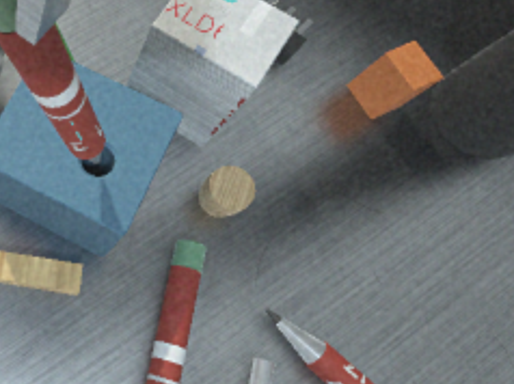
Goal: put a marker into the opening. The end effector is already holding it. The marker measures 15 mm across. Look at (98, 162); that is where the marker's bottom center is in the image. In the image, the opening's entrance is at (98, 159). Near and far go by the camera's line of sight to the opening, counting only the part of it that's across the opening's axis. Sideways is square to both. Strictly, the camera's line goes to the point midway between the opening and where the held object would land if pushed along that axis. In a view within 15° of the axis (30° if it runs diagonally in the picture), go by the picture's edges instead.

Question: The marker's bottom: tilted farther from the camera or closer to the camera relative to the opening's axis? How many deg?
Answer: farther, 9.0°

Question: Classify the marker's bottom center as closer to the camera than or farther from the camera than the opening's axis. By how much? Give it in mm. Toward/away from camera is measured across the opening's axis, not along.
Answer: closer, 3.4 mm

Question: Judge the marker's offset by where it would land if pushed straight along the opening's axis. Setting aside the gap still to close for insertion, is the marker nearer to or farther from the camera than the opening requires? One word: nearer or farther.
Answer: nearer

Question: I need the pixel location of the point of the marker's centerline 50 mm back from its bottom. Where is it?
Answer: (76, 122)

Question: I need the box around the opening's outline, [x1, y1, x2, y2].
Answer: [81, 143, 115, 175]

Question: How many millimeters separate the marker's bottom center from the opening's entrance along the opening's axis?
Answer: Hard to tell at this size: about 0 to 20 mm. A closer look would help.

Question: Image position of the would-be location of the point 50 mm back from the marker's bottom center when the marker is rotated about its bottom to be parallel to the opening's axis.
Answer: (119, 117)
